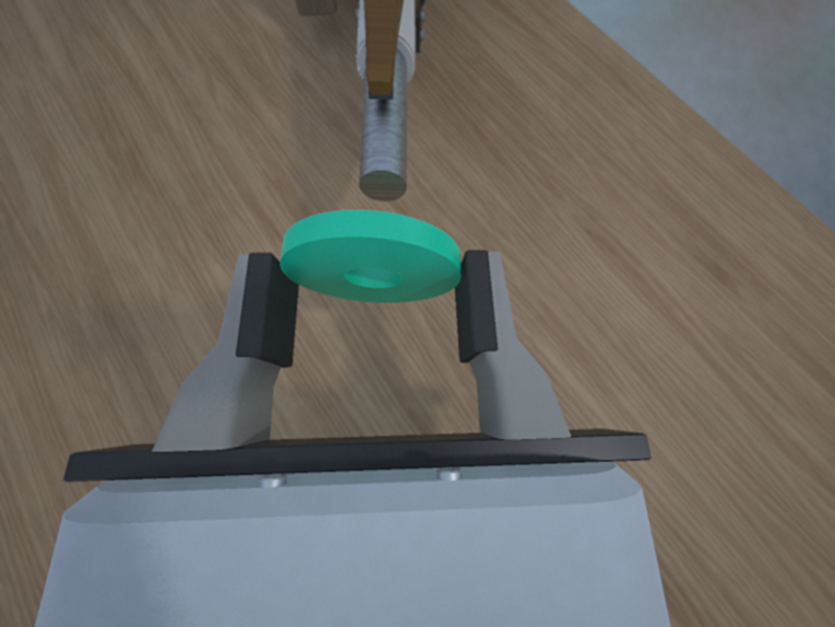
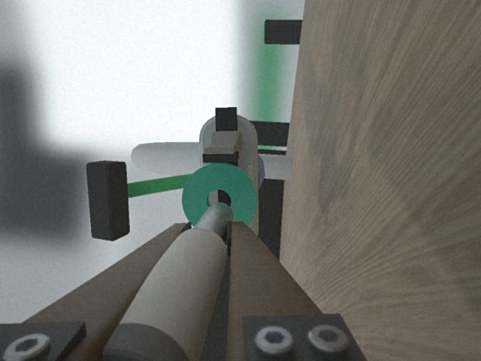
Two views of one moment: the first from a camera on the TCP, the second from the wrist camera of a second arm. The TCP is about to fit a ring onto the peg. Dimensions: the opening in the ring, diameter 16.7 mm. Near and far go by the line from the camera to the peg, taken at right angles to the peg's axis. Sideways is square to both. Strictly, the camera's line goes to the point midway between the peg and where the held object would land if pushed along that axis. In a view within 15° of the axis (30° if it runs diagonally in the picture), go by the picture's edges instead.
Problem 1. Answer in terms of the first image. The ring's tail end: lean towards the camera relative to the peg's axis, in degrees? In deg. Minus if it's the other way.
-1

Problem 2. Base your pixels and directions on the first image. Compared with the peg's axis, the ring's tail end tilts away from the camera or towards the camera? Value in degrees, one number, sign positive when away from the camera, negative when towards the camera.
1

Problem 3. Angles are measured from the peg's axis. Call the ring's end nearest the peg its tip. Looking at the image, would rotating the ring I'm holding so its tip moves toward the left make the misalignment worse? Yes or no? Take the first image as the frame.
No

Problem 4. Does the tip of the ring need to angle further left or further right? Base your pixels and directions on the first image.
Further left

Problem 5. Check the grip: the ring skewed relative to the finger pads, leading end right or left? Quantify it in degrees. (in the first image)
right, 3 degrees

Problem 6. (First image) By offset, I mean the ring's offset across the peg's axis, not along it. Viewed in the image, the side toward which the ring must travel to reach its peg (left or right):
Right

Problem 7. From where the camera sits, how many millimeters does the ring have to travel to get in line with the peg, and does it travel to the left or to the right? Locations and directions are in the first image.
2.0 mm, to the right

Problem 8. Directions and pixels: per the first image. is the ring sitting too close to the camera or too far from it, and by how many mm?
too close to the camera, 4.4 mm
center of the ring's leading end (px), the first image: (374, 257)
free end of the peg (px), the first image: (383, 187)
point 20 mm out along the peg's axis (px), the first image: (381, 240)
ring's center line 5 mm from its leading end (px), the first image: (373, 273)
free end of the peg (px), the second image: (219, 215)
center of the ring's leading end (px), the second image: (218, 201)
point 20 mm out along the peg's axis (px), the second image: (224, 207)
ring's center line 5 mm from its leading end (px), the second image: (220, 199)
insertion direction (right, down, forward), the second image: [-0.09, 0.17, -0.98]
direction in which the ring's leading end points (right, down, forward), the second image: [-0.11, 0.19, -0.98]
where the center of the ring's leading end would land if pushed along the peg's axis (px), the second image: (211, 213)
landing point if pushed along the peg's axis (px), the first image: (377, 177)
